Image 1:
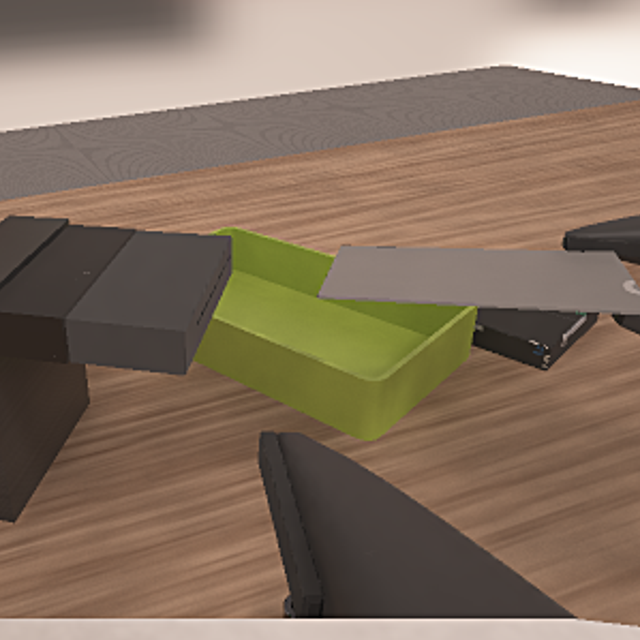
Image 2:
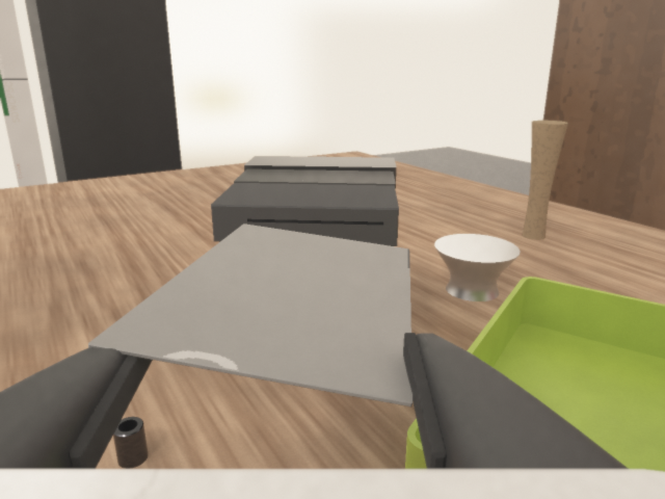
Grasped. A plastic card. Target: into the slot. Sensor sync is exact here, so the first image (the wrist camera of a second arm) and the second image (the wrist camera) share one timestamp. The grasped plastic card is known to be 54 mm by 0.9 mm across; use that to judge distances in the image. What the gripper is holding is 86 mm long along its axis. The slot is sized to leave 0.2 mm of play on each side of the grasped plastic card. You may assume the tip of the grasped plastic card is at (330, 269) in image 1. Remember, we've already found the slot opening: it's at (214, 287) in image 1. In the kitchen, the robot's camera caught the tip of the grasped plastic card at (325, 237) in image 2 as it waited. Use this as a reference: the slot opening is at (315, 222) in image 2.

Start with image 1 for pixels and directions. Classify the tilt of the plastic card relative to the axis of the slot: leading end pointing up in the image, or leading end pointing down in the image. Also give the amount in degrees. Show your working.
Leading end at (330, 269)
50 mm back along its center line: (495, 275)
If it were straight, that would be at (493, 280)
The difference has a component of 5.3 px up in the image
At about 3.21 px/mm, that's 5.3 / 3.21 = 1.7 mm
Its back end leans asin(1.7 / 50) = 2° that way, so its leading end points down in the image
So: down, 2°

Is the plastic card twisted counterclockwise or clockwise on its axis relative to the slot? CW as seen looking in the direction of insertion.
clockwise

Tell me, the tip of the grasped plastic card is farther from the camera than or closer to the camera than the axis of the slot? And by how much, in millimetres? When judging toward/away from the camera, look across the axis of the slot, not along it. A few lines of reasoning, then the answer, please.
Image 1: leading end at (330, 269), slot at (214, 287)
Image 2: leading end at (325, 237), slot at (315, 222)
Let g be the gap along the axis, d the offset away from image 1's camera, and s the offset downward in image 1
s ≈ -9.4 mm
In image 1 it looks 38.0 mm out along the axis: 0.98 g + 0.19 d = 38.0
In image 2 it looks 4.6 mm across the axis (right is positive): 0.99 d - 0.14 s = 4.6
Solving: g = 38.1 mm, d = 3.3 mm
So: farther, 3.3 mm

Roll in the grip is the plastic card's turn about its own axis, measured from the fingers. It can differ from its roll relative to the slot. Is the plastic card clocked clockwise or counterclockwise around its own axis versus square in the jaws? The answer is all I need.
clockwise

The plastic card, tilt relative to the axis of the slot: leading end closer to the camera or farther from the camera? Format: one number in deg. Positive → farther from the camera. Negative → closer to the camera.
5

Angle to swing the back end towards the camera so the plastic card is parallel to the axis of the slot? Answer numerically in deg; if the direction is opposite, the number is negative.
-5

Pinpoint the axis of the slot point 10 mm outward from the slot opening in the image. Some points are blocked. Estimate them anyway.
(243, 290)

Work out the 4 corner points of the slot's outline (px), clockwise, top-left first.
(229, 256), (229, 259), (197, 325), (197, 322)

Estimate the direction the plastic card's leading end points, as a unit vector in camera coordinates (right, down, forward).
[-0.92, -0.06, 0.38]

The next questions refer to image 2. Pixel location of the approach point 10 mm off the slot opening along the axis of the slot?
(312, 230)

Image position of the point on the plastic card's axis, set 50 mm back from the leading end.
(292, 293)

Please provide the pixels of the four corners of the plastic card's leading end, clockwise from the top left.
(248, 224), (405, 248), (404, 250), (247, 226)

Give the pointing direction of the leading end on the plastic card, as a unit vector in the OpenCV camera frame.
[0.14, -0.26, 0.95]

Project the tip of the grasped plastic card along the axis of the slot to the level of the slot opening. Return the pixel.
(333, 205)

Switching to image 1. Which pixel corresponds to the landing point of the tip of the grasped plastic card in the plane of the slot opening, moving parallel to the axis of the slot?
(218, 261)

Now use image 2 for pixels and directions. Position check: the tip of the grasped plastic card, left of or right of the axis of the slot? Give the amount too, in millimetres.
right, 4.9 mm

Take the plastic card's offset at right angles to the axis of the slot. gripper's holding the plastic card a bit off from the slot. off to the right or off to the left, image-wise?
to the right
